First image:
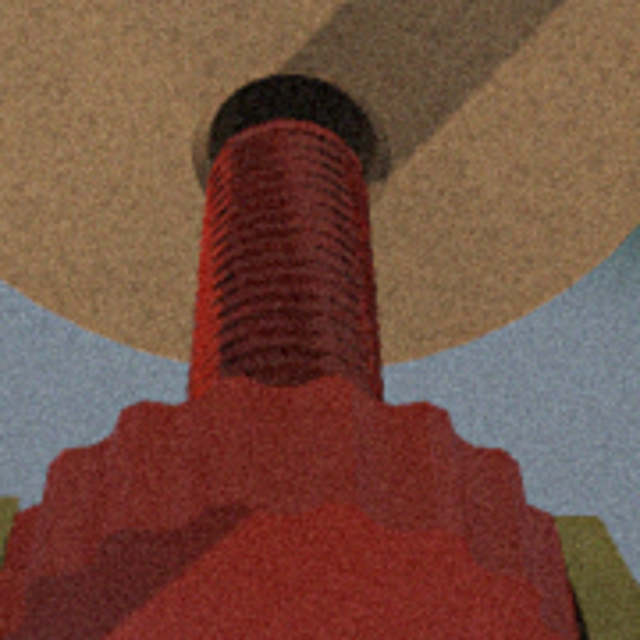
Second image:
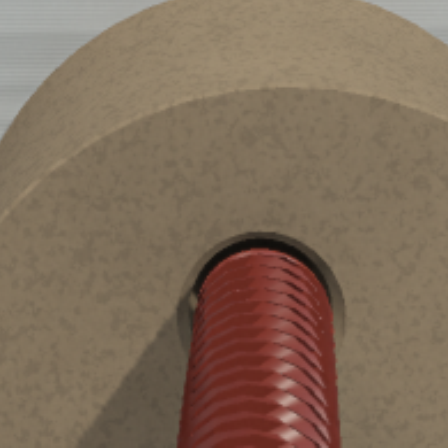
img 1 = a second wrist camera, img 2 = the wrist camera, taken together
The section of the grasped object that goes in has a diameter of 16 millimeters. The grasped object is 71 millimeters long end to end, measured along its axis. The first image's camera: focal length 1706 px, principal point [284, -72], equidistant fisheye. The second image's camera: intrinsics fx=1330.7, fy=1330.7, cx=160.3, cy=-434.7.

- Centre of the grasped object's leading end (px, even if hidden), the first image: [286, 187]
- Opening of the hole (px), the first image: [290, 157]
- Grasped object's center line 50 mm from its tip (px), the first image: [284, 516]
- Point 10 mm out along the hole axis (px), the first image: [281, 206]
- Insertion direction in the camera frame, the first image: [0.09, -0.34, 0.93]
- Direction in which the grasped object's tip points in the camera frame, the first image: [0.00, -0.34, 0.94]
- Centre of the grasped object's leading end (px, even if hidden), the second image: [263, 315]
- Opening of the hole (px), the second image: [261, 317]
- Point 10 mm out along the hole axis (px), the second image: [267, 365]
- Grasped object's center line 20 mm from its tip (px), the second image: [259, 421]
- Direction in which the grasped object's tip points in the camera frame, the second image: [0.09, 0.03, 1.00]
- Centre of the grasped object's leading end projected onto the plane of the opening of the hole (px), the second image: [261, 302]
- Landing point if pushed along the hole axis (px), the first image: [289, 173]
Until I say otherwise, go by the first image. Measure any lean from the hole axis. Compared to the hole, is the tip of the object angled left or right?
Left.
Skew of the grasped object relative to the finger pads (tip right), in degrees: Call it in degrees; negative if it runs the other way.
0
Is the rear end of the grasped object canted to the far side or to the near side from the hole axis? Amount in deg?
Near side, 1 degree
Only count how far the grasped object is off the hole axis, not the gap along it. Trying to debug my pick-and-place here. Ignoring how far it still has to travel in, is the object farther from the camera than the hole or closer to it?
Farther
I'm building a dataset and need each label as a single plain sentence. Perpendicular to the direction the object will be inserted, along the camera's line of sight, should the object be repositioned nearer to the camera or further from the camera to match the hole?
It should be repositioned nearer to the camera.
